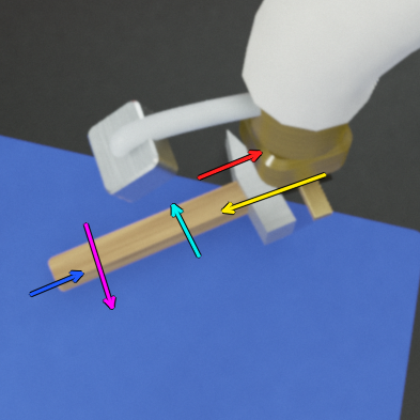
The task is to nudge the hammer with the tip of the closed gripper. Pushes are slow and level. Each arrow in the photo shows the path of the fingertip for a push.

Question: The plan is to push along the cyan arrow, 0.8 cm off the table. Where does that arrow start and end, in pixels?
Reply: From (198, 255) to (173, 205)

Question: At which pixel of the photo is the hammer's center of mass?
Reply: (247, 197)

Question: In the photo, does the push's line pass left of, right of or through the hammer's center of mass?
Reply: Left of it

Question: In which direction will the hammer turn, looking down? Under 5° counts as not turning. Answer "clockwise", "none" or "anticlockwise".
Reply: clockwise
